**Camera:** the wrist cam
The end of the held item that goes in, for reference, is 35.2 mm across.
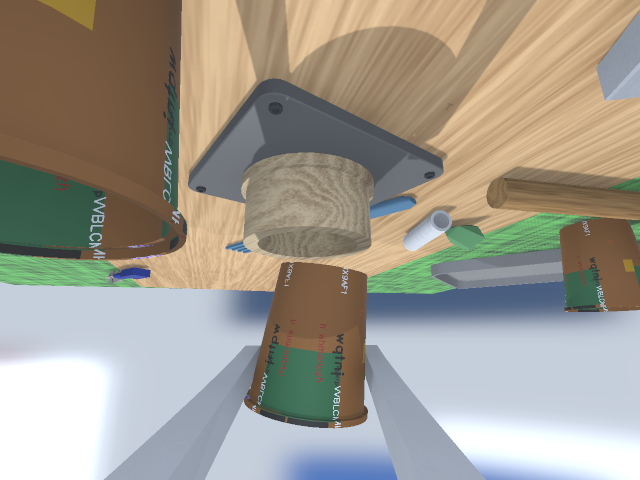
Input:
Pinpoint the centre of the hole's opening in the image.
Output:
[307, 246]
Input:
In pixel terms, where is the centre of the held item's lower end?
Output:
[324, 270]
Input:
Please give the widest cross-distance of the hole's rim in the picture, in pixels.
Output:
100
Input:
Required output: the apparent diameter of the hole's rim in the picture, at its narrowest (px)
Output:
26
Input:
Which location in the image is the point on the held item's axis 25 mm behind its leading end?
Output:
[315, 333]
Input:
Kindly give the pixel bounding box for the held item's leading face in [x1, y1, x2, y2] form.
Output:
[281, 261, 367, 277]
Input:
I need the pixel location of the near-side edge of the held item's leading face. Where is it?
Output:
[324, 264]
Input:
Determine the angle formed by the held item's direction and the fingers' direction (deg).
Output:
79
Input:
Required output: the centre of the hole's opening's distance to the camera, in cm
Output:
13.7 cm
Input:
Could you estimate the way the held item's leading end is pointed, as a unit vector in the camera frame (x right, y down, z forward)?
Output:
[0.13, -0.97, 0.20]
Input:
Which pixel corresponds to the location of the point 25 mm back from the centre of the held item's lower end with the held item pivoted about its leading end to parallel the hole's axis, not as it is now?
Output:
[324, 333]
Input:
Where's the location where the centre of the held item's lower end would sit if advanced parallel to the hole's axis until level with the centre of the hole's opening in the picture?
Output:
[323, 248]
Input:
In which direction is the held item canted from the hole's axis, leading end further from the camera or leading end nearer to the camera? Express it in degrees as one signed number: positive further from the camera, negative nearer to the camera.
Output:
-4
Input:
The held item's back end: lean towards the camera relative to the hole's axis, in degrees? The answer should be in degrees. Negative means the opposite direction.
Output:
-4
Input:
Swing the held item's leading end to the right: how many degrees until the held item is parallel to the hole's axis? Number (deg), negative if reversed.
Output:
-8
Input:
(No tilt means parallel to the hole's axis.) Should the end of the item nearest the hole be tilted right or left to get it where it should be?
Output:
left
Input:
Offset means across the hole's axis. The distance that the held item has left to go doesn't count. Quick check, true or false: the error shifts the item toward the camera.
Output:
False
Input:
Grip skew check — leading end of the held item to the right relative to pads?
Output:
yes
